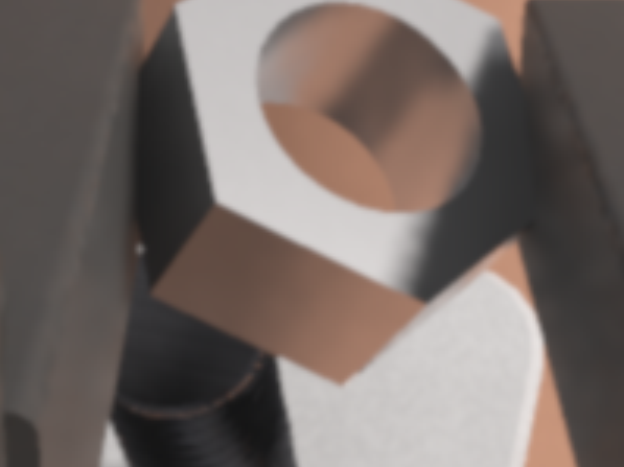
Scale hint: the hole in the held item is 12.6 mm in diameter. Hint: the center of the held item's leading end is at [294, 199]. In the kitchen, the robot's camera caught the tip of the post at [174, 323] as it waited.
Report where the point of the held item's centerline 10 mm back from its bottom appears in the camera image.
[369, 105]
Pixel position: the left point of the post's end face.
[82, 343]
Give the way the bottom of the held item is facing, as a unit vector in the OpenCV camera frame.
[-0.37, 0.57, 0.73]
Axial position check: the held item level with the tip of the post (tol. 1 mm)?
No
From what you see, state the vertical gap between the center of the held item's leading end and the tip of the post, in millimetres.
11.8 mm
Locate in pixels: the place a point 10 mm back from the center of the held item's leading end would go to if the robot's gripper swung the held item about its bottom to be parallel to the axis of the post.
[281, 97]
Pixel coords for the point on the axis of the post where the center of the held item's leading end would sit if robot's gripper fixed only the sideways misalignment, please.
[147, 227]
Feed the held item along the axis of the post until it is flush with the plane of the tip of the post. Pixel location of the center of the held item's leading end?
[307, 297]
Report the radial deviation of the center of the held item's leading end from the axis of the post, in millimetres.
8.3 mm
